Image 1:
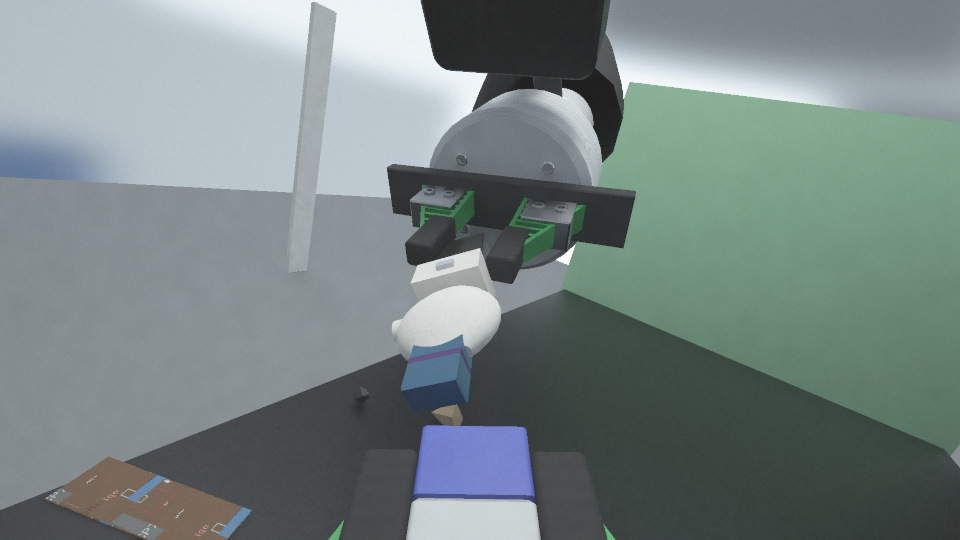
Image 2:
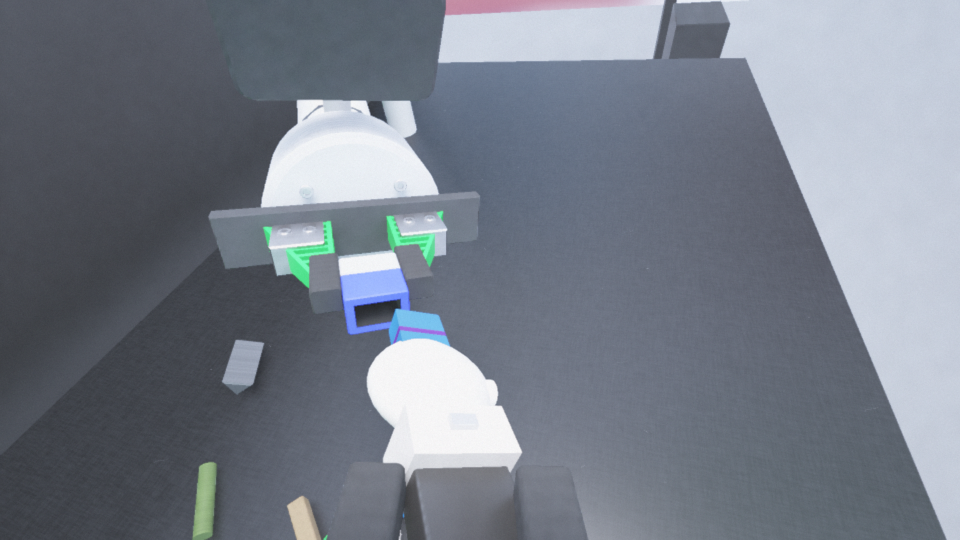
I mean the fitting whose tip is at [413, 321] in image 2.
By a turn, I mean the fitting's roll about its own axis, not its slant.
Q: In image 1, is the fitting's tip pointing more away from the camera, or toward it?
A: toward
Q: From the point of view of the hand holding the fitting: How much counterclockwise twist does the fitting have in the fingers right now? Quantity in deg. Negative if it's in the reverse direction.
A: -19
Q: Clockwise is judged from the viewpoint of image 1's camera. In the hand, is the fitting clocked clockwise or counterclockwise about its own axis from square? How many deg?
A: 19° counterclockwise
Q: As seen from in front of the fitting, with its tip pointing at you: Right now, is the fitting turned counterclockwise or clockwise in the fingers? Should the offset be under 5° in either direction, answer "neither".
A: counterclockwise
